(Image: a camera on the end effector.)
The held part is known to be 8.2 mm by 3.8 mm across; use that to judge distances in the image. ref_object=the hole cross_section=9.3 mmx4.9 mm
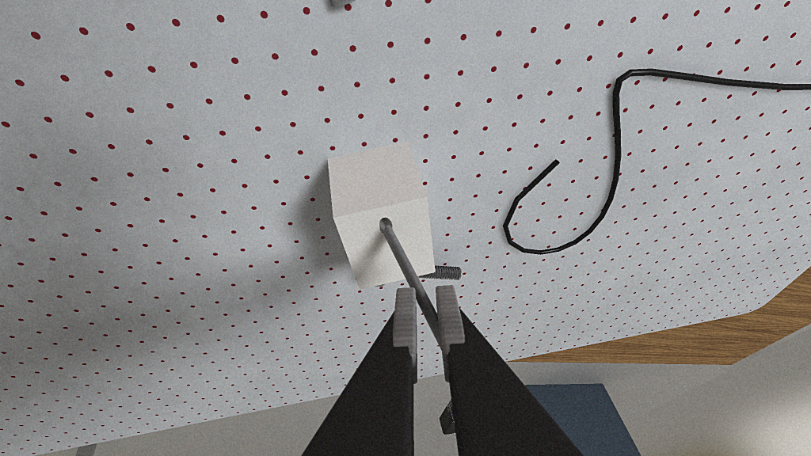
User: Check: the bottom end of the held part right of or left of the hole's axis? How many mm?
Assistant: 0 mm

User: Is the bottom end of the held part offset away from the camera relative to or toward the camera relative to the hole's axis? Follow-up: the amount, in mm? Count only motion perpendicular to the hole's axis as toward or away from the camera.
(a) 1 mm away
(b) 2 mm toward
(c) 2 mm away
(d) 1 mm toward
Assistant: c

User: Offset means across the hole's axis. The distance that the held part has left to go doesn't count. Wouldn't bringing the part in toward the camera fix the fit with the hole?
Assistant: Yes

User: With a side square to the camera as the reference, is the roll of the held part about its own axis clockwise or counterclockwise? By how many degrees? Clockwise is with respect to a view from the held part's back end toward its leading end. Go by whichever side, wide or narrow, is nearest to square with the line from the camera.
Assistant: Clockwise, 12.1°

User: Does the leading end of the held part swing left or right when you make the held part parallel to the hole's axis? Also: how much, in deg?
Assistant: Right, 11.1°

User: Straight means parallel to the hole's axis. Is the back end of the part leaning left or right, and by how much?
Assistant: Right, 11.1°

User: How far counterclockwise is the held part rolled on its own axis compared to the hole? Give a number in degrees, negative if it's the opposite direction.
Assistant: -2.7

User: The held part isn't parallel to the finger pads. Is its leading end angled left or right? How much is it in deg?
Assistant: Left, 20.7°
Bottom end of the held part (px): (388,232)
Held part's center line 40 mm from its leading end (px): (430,314)
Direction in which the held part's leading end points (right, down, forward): [-0.37, -0.66, 0.65]
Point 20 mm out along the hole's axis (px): (394,265)
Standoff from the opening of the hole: 2 mm
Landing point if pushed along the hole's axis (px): (387,228)
